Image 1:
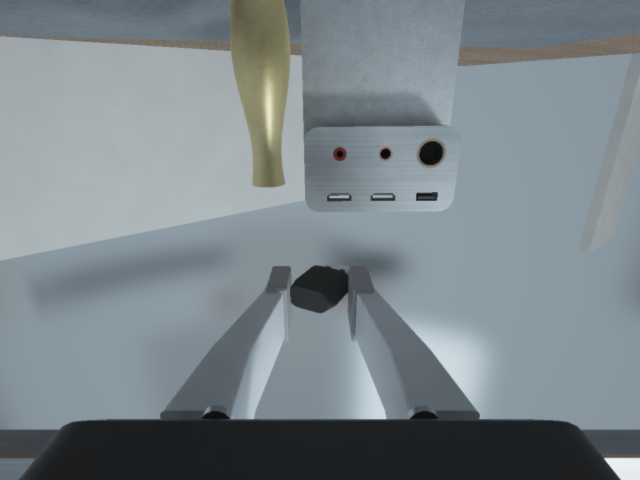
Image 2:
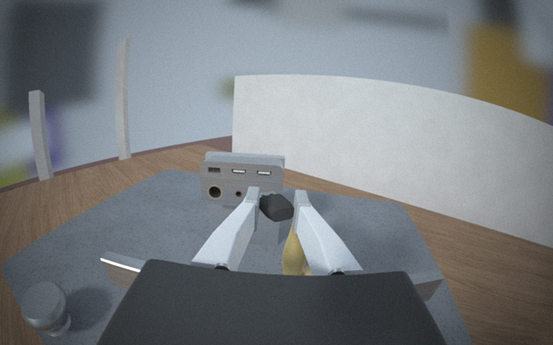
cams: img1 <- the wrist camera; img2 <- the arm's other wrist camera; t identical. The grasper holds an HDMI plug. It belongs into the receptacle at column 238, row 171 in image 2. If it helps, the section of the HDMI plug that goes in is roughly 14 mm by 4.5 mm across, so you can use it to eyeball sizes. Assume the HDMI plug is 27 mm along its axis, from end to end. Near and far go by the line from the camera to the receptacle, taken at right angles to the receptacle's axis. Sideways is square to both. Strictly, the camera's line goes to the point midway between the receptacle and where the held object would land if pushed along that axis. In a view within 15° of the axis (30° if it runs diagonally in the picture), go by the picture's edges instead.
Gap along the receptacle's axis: 73 mm
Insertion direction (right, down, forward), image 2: [0.00, -0.33, 0.95]

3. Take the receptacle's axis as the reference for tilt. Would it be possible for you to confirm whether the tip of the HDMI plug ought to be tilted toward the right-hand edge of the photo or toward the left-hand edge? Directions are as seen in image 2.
It ought to be tilted toward the right-hand edge.

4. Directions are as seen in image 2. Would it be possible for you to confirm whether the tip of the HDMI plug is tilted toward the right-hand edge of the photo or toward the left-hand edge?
It is tilted toward the left-hand edge.
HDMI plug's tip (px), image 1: [339, 269]
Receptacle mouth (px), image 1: [383, 196]
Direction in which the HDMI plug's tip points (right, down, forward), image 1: [0.46, -0.31, 0.83]
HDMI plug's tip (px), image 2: [264, 195]

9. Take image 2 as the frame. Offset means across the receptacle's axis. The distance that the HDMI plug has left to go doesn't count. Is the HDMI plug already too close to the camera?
Yes
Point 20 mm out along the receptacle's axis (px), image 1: [389, 206]
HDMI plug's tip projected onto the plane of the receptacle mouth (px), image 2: [267, 163]
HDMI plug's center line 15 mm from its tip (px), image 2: [274, 205]

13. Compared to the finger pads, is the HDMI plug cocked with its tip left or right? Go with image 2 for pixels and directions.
Left
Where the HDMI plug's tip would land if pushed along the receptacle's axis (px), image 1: [333, 214]
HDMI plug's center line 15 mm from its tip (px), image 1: [323, 285]
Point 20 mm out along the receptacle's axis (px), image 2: [235, 178]

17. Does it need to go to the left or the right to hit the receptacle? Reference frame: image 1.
right
